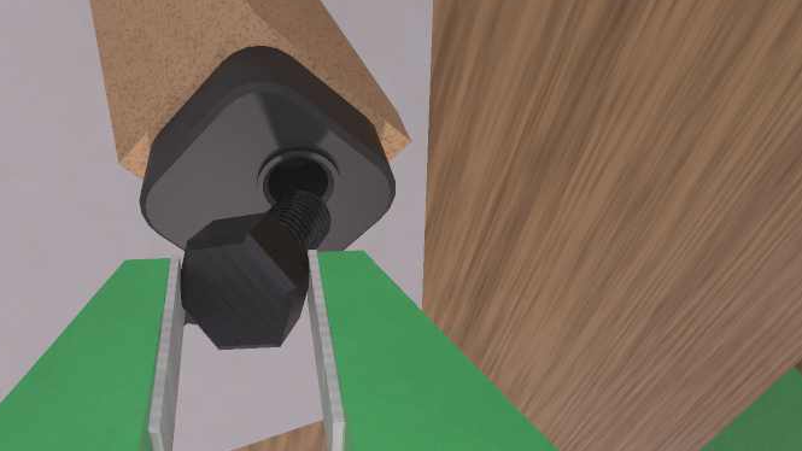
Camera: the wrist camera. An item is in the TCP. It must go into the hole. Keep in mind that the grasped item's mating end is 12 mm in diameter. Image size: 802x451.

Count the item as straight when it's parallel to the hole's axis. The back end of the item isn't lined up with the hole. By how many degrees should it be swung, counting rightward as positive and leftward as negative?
+21°

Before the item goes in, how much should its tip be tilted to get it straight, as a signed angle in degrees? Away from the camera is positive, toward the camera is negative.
-19°

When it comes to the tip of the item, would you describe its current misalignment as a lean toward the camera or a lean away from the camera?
Away

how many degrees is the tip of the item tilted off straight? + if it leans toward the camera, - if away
-19°

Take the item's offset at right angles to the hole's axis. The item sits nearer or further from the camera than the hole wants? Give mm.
Nearer, 1.1 mm.
